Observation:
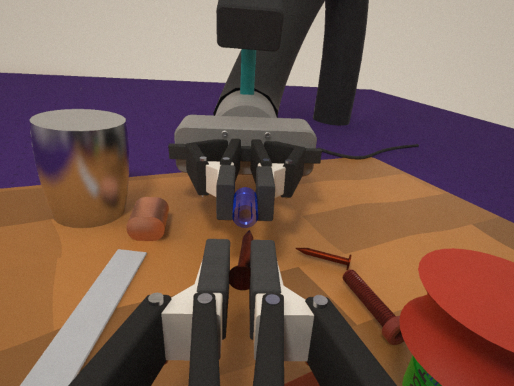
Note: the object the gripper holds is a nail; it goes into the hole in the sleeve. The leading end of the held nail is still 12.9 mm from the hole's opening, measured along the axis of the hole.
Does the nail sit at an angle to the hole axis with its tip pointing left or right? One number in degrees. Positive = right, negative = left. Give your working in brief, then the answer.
Tip at (249, 230)
30 mm back along its center line: (244, 265)
If it were straight, that would be at (249, 268)
The difference has a component of 5.8 px left
At about 2.39 px/mm, that's 5.8 / 2.39 = 2.4 mm
Its rear end leans asin(2.4 / 30) = 5° that way, so its tip points right
=> 5
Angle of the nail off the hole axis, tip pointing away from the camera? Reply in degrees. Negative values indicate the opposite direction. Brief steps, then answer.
If it were straight, the nail would be seen about 31° from end-on
It's seen about 29° from end-on
Its rear end leans 31 - 29 = 2° toward the camera, so its tip points away from the camera
=> 2
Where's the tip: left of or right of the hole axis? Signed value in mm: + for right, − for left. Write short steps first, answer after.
Tip at (249, 230), hole at (245, 216)
Gap along the axis ≈ 12.9 mm
Pushed straight in, it lands at (249, 218)
Its miss has a component of 3.9 px right
Scale that way ≈ 1.89 px/mm
Offset = 3.9 / 1.89 = 2.1 mm
=> 2.1
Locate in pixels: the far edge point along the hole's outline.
(245, 222)
